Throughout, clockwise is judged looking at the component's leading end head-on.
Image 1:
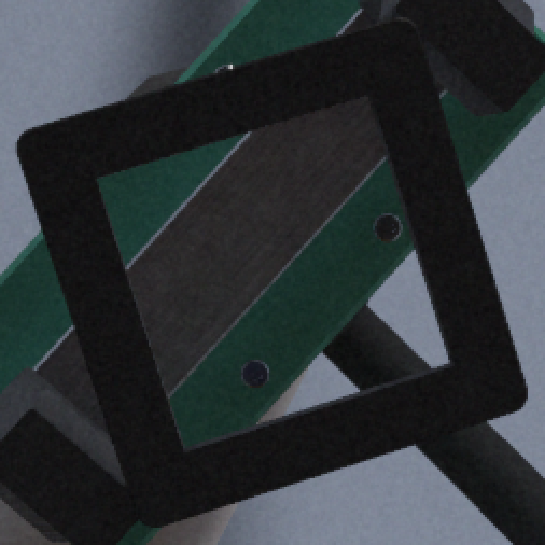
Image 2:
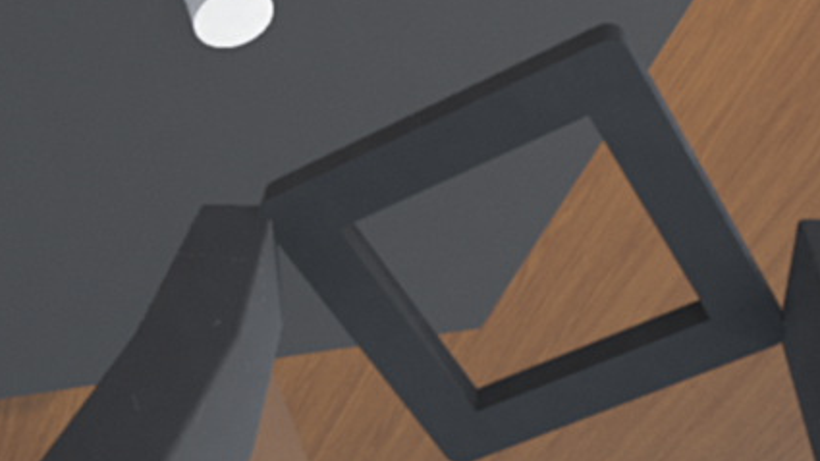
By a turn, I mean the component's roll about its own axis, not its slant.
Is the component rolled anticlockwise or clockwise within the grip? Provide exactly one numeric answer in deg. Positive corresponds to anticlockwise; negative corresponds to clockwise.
-30.4
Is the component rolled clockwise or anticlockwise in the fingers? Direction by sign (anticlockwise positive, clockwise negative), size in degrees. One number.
-30.4
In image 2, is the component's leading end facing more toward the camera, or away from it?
Away
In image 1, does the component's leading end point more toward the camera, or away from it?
Toward
